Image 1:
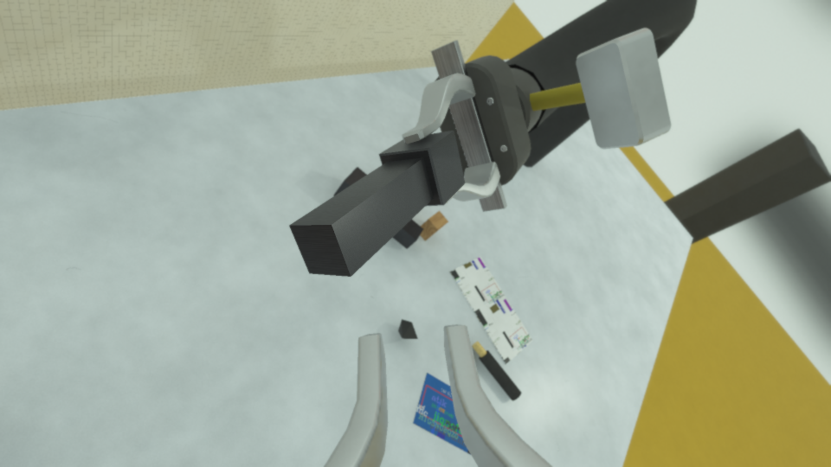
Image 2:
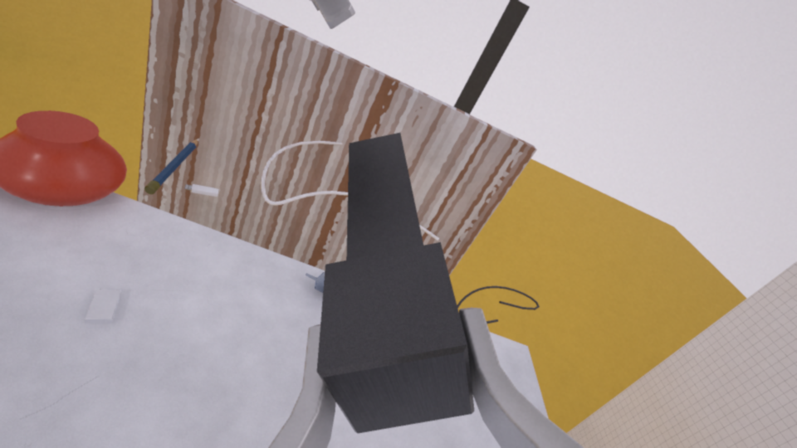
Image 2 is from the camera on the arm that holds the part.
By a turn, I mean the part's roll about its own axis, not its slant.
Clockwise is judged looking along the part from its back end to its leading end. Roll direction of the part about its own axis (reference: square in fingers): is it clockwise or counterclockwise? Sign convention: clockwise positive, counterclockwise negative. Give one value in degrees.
-7
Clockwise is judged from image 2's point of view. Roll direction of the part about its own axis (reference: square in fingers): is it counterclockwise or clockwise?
Counterclockwise
